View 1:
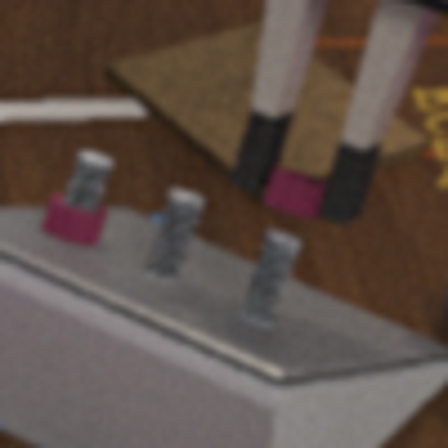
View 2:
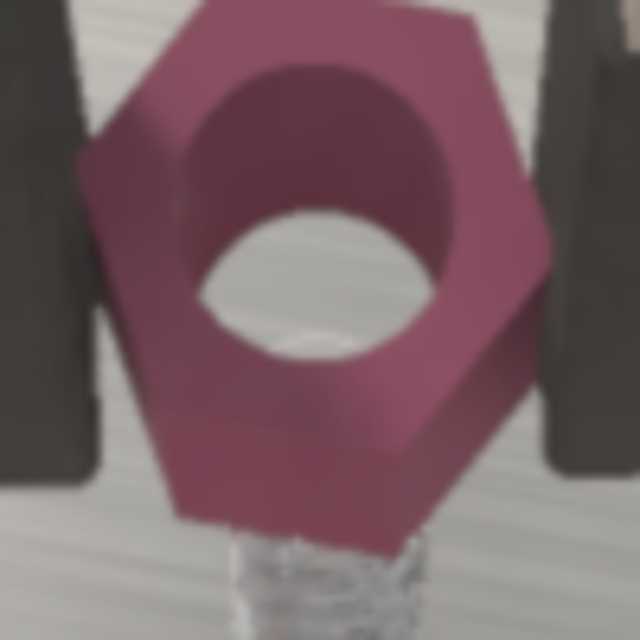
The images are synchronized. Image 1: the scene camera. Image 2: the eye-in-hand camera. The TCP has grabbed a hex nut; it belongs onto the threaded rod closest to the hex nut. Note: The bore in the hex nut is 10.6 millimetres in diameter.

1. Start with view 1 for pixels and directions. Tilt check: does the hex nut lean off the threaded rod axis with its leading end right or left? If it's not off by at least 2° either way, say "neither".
neither
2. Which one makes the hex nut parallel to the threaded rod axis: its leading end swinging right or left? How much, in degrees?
0°
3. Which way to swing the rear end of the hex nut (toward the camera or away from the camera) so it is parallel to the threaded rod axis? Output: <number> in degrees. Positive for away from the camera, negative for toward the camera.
0
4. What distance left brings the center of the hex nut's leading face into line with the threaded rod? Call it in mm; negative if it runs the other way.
0
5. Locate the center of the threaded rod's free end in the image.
(283, 236)
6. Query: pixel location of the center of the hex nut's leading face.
(292, 209)
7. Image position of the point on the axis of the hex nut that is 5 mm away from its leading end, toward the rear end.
(298, 190)
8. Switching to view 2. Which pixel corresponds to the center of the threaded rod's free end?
(323, 443)
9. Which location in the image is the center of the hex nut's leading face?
(318, 347)
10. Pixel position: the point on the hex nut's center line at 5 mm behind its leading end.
(316, 270)
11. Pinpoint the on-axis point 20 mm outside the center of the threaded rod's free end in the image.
(314, 133)
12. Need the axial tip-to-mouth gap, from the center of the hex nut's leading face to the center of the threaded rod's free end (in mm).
7 mm
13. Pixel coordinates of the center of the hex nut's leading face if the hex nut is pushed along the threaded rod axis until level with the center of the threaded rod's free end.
(321, 444)
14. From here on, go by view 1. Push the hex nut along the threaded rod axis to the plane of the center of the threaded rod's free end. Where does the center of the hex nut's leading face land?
(283, 236)
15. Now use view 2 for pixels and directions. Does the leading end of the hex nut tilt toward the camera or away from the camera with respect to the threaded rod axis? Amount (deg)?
0°
